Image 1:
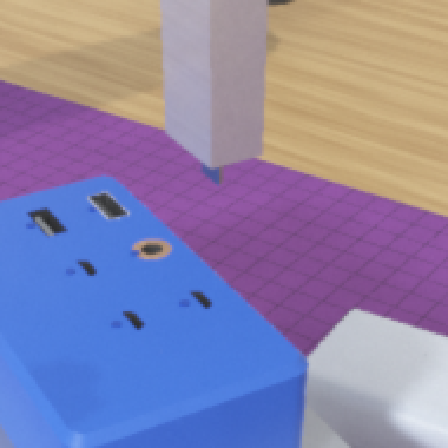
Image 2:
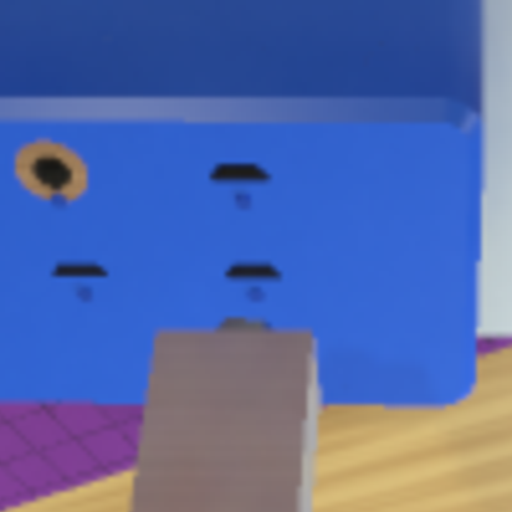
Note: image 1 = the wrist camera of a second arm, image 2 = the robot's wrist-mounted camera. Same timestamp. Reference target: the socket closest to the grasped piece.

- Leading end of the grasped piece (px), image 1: [213, 178]
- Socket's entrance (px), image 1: [202, 298]
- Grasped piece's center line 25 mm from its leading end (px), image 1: [212, 26]
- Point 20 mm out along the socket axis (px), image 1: [200, 203]
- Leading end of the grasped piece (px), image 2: [244, 323]
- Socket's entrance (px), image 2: [239, 172]
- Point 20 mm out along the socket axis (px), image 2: [225, 293]
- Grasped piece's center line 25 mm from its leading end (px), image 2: [225, 503]
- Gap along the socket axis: 26 mm
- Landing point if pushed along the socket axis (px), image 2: [261, 165]
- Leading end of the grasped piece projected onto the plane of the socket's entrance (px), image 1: [213, 303]
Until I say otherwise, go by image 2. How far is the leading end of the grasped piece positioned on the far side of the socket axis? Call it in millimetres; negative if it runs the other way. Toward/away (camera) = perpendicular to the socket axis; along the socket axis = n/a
-2
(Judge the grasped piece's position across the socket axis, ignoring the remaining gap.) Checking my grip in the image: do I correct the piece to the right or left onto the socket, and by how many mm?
Left, 3 mm
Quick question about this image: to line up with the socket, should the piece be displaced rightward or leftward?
It should be displaced leftward.
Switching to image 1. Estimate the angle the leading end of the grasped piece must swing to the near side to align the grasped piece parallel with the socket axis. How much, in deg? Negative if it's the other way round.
0
